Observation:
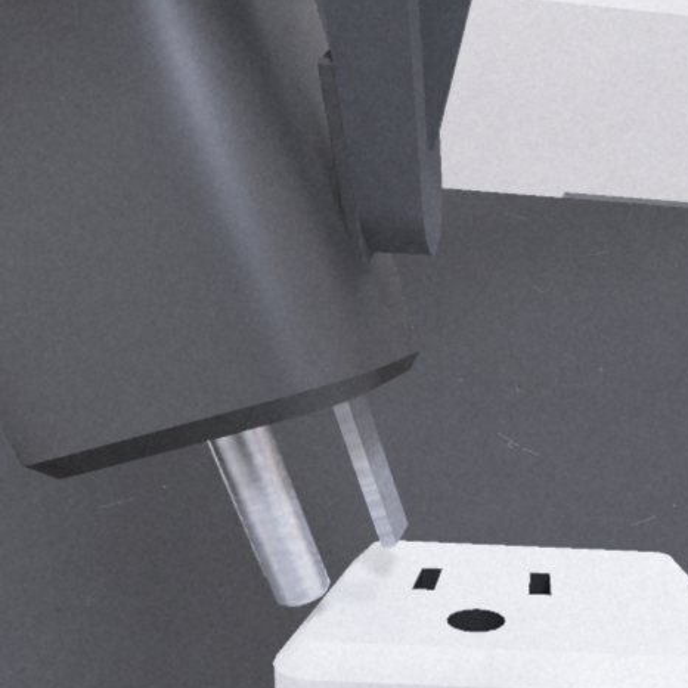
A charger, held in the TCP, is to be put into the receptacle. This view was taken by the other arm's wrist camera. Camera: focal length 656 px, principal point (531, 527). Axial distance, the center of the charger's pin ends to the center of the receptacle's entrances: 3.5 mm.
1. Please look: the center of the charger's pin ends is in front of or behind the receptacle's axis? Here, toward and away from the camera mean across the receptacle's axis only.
In front
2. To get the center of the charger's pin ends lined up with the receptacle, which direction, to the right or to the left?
Right
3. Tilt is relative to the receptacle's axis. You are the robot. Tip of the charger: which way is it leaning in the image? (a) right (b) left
a
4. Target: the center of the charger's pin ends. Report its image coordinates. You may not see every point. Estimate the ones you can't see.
(325, 571)
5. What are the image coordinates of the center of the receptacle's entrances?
(480, 597)
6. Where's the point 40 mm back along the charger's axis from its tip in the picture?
(151, 121)
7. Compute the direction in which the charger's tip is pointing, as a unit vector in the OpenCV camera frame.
[0.25, 0.92, 0.31]
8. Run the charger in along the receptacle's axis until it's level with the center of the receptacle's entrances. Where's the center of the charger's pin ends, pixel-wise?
(326, 604)
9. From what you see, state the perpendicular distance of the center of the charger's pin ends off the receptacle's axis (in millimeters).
15.6 mm
